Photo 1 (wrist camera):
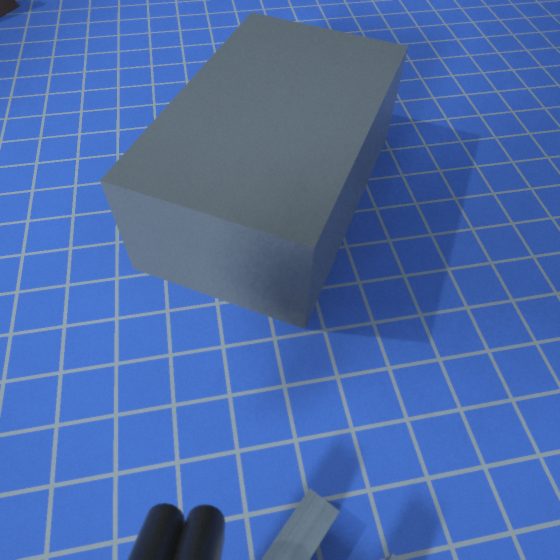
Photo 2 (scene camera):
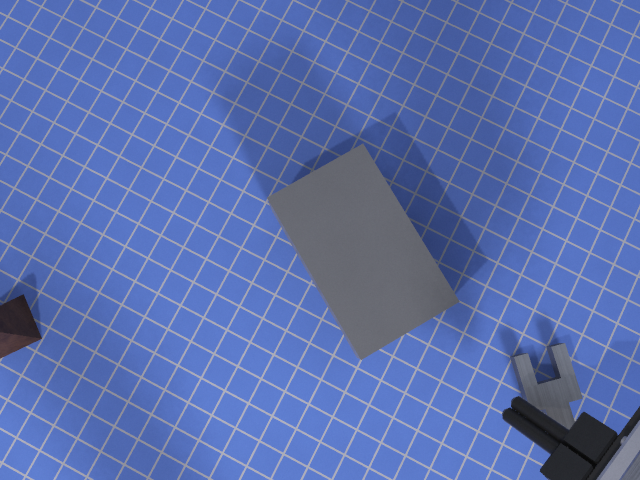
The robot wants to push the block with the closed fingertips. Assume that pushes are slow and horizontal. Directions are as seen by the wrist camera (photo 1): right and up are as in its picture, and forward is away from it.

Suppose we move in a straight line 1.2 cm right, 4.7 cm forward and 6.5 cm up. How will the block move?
It slides along with almost no turn.

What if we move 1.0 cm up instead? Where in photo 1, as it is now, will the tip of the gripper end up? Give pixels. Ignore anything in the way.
(187, 475)

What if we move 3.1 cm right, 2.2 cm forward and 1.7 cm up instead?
(329, 413)

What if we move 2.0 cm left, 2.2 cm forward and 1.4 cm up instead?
(124, 423)
